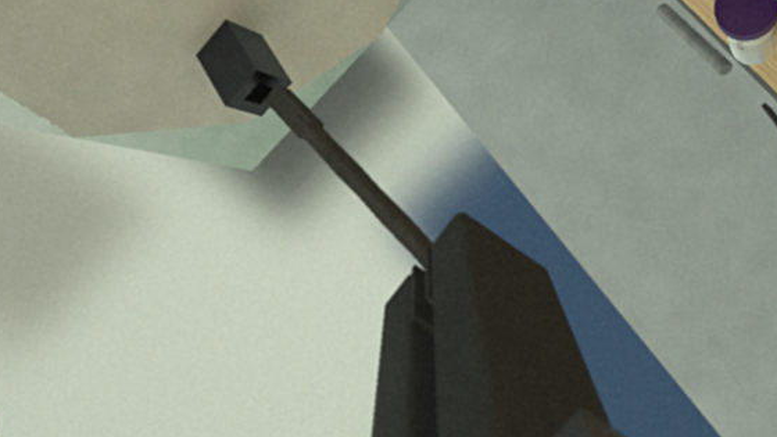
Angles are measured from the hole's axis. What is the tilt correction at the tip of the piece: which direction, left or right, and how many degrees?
Right, 9°

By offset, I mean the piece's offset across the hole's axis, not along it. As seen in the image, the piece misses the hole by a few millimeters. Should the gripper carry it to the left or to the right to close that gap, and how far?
To the left, 3.2 mm

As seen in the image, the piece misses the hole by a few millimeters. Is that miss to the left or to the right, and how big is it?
To the right, 3.2 mm

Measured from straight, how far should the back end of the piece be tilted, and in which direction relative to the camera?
5°, away from the camera

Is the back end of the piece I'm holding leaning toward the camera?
Yes.

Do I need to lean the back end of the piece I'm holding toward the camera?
No.
